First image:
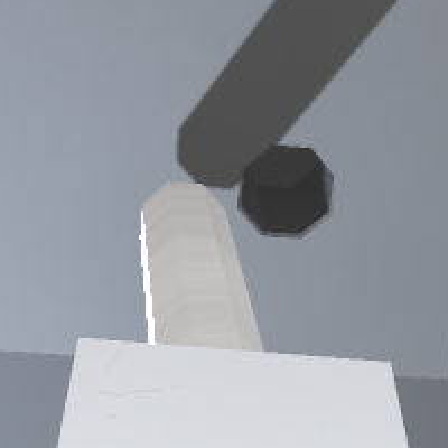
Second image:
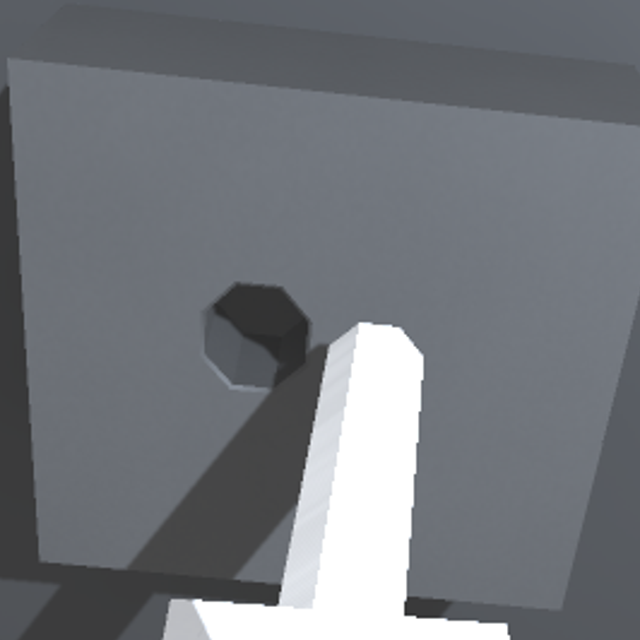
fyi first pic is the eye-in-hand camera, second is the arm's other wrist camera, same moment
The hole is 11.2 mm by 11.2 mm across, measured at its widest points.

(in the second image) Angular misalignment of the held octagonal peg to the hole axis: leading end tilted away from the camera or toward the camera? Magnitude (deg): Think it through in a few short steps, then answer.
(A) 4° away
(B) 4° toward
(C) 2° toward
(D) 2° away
If it were straight, the held octagonal peg would be seen about 22° from end-on
It's seen about 26° from end-on
Its tail end leans 26 - 22 = 4° away from the camera, so its leading end points toward the camera
Answer: B
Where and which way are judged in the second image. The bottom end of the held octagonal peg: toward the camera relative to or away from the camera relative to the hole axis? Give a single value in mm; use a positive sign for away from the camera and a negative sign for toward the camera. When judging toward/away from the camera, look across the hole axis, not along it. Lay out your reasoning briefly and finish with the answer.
The second image: leading end at [374, 367], hole at [255, 339]
The first image: leading end at [182, 221], hole at [287, 192]
Let g be the gap along the axis, d the offset away from the second image's camera, and s the offset to the right in the second image
s ≈ 13.0 mm
In the second image it looks 0.0 mm out along the axis: 0.37 g + 0.92 d - 0.11 s = 0.0
In the first image it looks 0.7 mm out along the axis: 0.38 g - 0.88 d - 0.29 s = 0.7
Solving: g = 8.0 mm, d = -1.6 mm
Answer: -1.6
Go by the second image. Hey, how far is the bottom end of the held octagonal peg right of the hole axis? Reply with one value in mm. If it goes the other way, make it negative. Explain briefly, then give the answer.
Leading end at [374, 367], hole at [255, 339]
Gap along the axis ≈ 8.0 mm
Pushed straight in, it lands at [374, 337]
Its miss has a component of 118.4 px right
Scale that way ≈ 9.13 px/mm
Offset = 118.4 / 9.13 = 13.0 mm
Answer: +13.0
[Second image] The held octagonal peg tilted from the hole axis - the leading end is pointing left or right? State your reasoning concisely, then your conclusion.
Leading end at [374, 367]
30 mm back along its center line: [353, 524]
If it were straight, that would be at [374, 505]
The difference has a component of 18.1 px left
At about 11.49 px/mm, that's 18.1 / 11.49 = 1.6 mm
Its tail end leans asin(1.6 / 30) = 3° that way, so its leading end points right
Answer: right
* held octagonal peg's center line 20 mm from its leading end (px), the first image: [193, 286]
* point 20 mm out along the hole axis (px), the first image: [300, 261]
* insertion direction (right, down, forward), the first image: [-0.03, -0.59, 0.81]
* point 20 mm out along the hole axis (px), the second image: [240, 417]
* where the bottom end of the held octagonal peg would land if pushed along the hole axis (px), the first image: [182, 195]
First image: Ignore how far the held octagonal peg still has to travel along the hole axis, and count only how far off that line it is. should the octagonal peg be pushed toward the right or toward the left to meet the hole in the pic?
toward the right
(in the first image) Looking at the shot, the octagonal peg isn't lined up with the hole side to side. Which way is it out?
Left
